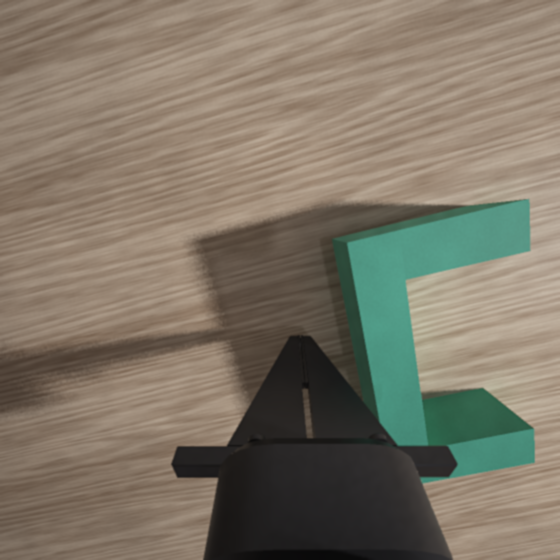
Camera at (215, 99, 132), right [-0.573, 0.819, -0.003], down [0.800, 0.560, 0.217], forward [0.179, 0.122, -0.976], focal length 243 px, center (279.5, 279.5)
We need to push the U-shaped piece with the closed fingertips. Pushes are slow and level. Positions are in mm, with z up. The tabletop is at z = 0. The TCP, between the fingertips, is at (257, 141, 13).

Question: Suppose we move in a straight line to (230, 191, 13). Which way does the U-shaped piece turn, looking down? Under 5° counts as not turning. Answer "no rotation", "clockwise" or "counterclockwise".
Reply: no rotation

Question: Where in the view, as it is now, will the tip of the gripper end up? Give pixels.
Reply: (404, 349)

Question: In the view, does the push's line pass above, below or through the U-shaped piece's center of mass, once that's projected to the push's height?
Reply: Through it
